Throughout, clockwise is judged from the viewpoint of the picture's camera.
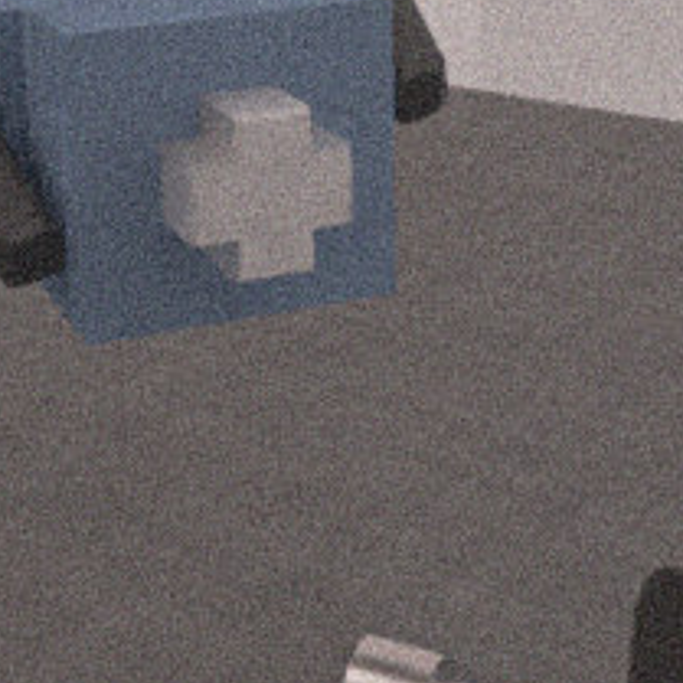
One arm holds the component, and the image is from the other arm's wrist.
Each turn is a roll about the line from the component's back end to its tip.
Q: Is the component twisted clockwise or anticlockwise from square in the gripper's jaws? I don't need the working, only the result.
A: clockwise

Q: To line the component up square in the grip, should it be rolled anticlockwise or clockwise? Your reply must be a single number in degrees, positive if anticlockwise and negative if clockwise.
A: 15

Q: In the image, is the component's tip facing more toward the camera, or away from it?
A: toward
